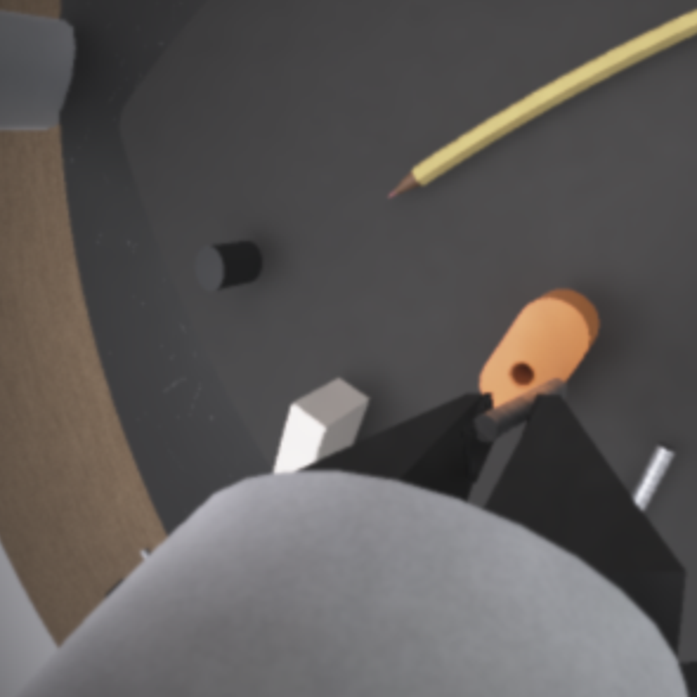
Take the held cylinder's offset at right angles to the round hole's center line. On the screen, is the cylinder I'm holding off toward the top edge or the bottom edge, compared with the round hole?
bottom

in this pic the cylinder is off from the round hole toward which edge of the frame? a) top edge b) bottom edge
b

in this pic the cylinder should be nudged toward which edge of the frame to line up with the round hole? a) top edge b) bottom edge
a

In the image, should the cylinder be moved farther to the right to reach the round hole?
No

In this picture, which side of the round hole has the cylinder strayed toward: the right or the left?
It has strayed toward the right.

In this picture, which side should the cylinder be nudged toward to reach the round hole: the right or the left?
It should be nudged toward the left.

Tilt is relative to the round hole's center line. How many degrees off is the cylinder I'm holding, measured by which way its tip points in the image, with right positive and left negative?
11°

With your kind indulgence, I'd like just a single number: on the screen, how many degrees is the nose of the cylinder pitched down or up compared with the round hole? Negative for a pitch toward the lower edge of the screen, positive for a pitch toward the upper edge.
-5°

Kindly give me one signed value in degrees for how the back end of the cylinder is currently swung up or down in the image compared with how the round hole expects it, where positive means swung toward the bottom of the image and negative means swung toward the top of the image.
-5°
